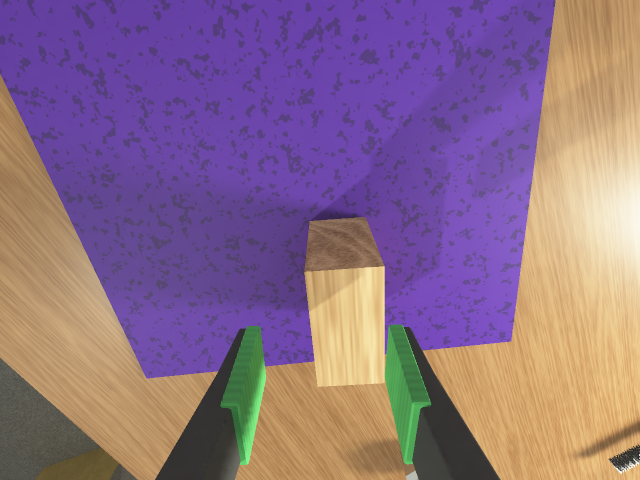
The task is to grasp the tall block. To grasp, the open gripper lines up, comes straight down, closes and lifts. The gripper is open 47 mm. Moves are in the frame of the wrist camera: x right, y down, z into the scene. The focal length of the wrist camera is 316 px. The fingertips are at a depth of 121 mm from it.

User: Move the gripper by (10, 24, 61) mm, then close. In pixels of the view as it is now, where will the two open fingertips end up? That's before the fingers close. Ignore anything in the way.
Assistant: (300, 356) and (381, 355)

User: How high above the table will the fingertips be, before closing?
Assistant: 42 mm

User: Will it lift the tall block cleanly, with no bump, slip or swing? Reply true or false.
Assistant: true
